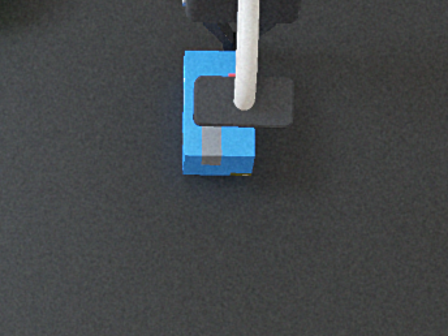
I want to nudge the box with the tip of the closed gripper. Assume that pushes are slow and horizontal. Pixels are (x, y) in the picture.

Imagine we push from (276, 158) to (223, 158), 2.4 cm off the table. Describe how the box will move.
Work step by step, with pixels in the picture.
In the picture, it goes mostly left.
The center of mass is at (217, 113).
The push's line passes below the center of mass.
Pushing left, below the center of mass, turns it clockwise.
Answer: It slides, and turns clockwise by about 25° (seen from above).
